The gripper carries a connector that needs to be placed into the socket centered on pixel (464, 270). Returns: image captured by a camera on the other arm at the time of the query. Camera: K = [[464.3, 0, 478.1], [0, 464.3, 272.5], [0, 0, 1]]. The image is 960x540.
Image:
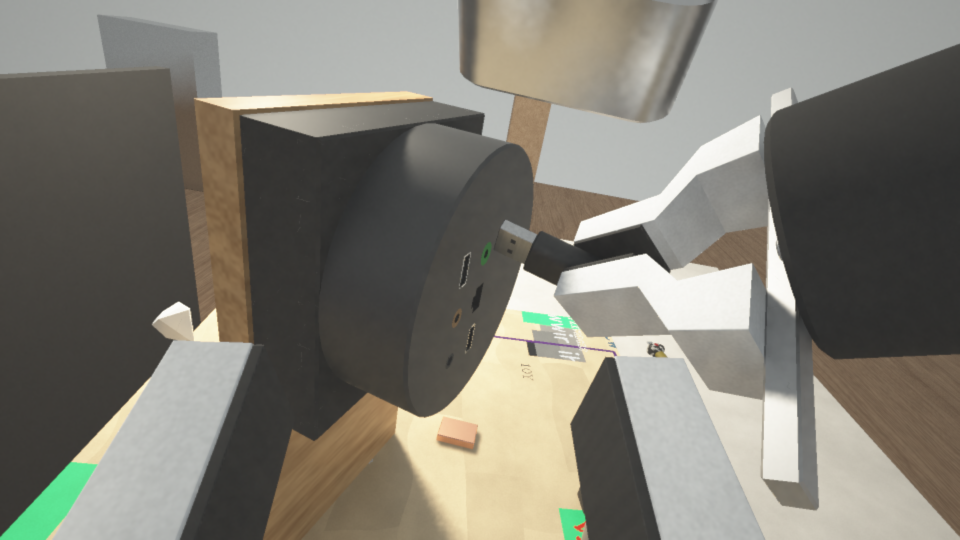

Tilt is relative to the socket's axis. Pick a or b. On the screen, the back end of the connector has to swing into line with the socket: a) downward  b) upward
b
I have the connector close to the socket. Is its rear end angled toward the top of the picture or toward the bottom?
Bottom
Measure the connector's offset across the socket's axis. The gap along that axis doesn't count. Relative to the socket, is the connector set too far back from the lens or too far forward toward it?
Too far forward toward the lens, 8.3 mm.
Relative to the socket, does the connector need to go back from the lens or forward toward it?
Back from the lens, 8.3 mm.
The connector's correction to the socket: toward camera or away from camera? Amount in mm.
Away from camera, 8.3 mm.
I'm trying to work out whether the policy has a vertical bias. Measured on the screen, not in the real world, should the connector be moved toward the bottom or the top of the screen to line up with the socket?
Bottom
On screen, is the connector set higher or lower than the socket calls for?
higher
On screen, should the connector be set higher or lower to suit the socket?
lower
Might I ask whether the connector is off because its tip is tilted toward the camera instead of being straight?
Yes
